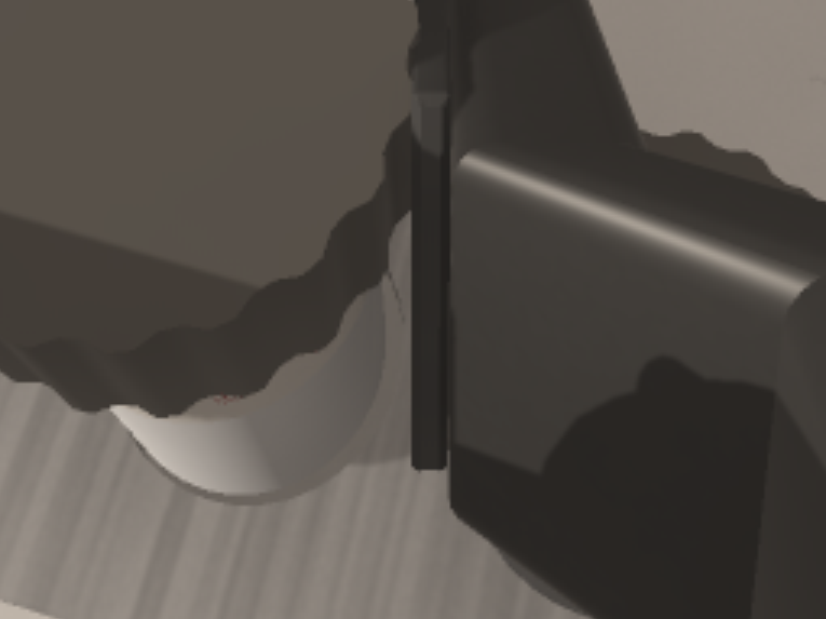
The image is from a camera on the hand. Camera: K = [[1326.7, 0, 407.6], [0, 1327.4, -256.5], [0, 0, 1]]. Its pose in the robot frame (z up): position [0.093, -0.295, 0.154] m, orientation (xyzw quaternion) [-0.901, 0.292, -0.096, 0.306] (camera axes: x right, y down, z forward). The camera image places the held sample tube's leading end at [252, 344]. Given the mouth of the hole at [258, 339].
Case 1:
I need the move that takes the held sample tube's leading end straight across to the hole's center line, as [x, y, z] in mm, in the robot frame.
[0.8, 1.2, 0.0]

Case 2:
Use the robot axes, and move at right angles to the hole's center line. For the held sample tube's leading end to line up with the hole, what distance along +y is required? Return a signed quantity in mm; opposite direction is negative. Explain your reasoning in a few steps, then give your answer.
Move right ≈ 0.0 mm, along [0.81, -0.58, 0.00]
Move down in the image ≈ -1.4 mm, along [-0.58, -0.81, 0.00]
y: 0.0 × -0.58 + -1.4 × -0.81 = 1.1 mm
Answer: 1.1

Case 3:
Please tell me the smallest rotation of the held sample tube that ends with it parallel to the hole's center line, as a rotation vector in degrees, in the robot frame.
[0, 0, 0]

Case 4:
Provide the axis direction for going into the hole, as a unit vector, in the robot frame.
[0.00, 0.00, -1.00]

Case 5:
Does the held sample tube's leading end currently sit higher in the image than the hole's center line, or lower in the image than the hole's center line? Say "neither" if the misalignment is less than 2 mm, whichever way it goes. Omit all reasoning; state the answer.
neither

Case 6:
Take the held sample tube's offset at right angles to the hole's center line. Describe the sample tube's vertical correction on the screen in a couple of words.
Move it up
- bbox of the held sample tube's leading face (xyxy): [132, 223, 372, 479]
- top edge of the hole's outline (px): [268, 193]
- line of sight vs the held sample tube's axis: 15°

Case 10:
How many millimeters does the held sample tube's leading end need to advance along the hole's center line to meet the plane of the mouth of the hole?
Unclear when looking along the axis: roughly 2 to 16 mm. A side view would settle it.
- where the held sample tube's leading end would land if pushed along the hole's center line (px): [257, 356]
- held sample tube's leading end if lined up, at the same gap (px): [254, 327]
